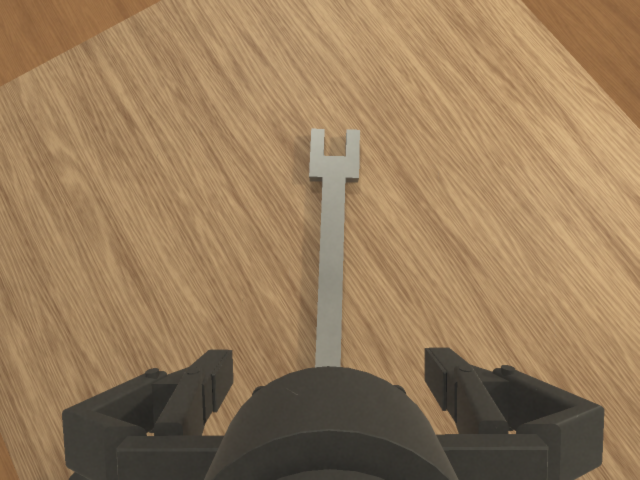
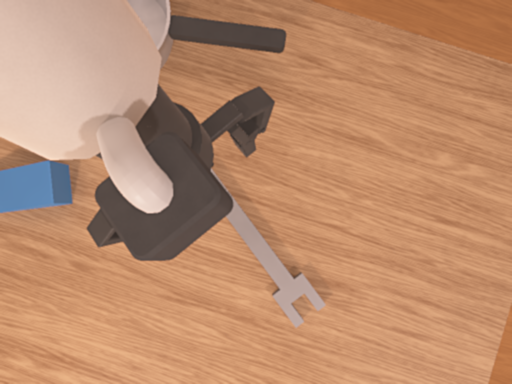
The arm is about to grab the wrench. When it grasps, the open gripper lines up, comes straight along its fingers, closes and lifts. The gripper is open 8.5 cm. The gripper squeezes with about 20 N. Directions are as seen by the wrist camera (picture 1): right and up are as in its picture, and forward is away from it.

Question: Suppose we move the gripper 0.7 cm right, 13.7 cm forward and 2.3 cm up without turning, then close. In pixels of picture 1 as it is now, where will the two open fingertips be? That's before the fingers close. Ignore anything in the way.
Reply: [282, 279] and [382, 277]

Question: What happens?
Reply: It's held firmly, and lifts cleanly.

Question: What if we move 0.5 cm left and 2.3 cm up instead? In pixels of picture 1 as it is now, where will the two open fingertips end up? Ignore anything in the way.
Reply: [221, 315] and [412, 313]

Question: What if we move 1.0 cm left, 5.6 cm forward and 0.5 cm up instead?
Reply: [239, 323] and [379, 321]

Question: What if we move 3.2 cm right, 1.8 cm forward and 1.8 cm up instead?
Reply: [305, 317] and [476, 315]

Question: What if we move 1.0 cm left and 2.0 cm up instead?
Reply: [211, 322] and [402, 319]

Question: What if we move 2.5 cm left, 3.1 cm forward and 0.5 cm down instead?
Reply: [202, 353] and [359, 352]

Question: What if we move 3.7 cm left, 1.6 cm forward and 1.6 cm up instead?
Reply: [166, 320] and [337, 318]

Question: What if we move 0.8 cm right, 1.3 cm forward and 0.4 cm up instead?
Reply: [257, 347] and [432, 345]

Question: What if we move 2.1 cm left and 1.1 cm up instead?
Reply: [185, 341] and [376, 339]
